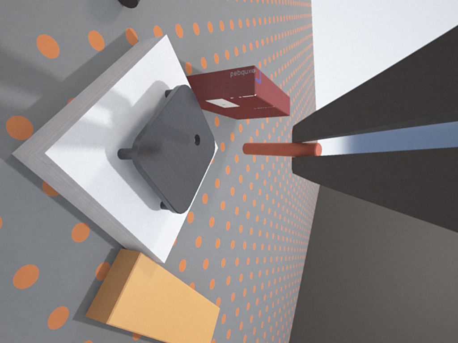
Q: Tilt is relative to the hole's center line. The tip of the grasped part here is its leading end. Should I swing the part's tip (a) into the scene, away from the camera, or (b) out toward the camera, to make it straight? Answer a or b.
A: b
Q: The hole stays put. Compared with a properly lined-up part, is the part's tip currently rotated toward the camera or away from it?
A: The tip is rotated 22° away from the camera.
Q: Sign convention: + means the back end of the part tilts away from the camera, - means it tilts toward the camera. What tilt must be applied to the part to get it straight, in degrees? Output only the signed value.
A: +22
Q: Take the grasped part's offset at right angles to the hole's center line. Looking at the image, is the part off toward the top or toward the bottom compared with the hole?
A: It's off toward the bottom of the image.
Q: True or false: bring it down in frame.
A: False
